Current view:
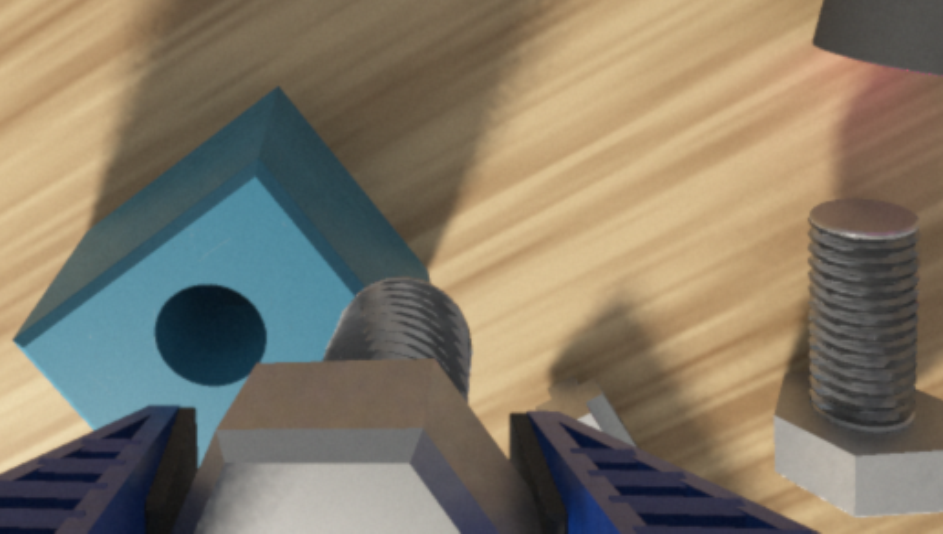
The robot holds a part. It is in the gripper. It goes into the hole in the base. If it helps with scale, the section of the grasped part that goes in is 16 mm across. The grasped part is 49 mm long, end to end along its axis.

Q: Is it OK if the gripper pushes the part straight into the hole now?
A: No. Tilt the part's back end 10° to the right and 6° further from the camera, pivoting on its tip. Move the part 25.4 mm to the left and 13.6 mm further from the camera. Then guide it straight in.
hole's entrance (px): [210, 336]
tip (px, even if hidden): [405, 337]
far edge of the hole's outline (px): [207, 386]
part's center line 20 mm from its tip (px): [385, 415]
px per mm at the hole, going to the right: 6.9
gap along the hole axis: 19.5 mm
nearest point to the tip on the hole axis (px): [188, 414]
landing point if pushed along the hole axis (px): [395, 268]
